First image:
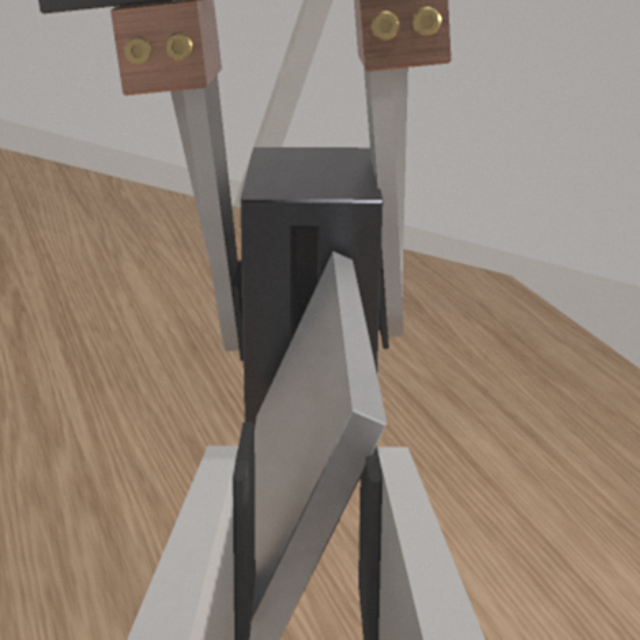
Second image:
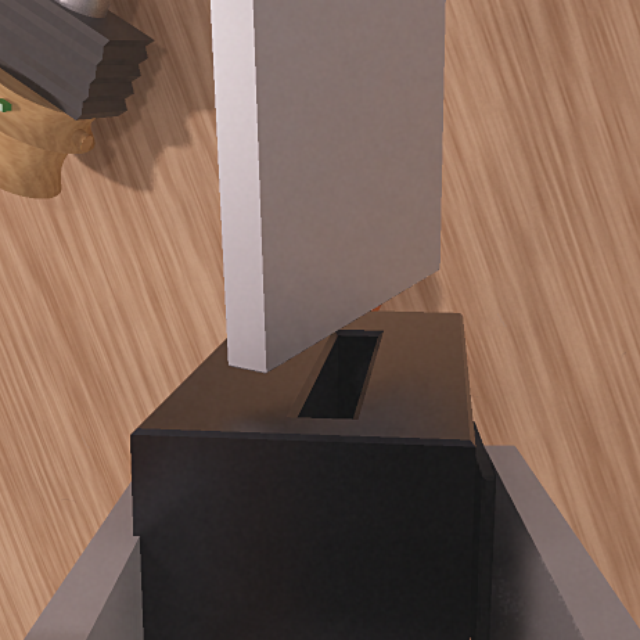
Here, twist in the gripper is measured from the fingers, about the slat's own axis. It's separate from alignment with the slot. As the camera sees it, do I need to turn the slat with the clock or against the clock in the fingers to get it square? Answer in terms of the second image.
against
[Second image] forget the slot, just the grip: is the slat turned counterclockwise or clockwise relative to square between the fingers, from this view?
clockwise
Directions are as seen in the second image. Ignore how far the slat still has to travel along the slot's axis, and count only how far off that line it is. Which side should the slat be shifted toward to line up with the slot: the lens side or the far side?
the lens side
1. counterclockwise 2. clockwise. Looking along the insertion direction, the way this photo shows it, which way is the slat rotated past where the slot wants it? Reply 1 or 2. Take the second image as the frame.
2
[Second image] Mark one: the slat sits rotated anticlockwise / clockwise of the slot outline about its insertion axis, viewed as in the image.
clockwise
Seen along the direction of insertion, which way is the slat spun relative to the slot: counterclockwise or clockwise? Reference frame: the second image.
It's spun clockwise.
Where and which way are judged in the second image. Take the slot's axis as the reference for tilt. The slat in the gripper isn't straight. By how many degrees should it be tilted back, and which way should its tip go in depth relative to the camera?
8°, tip toward the camera
